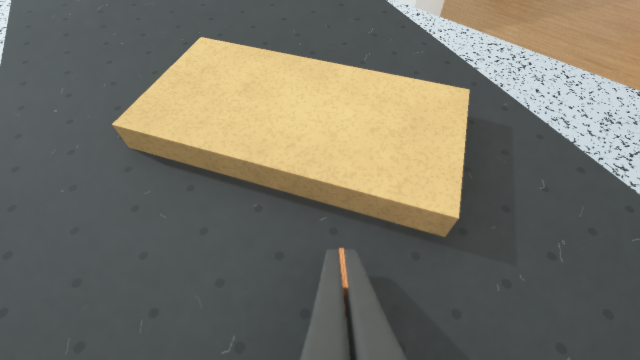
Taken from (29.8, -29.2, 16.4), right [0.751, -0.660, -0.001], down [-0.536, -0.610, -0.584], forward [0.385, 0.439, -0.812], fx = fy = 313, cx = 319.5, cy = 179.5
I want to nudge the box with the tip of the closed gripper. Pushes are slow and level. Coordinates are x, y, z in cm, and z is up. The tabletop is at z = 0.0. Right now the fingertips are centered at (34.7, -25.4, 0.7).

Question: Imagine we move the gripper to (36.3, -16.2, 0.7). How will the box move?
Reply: It slides, and turns clockwise by about 10° (seen from above).
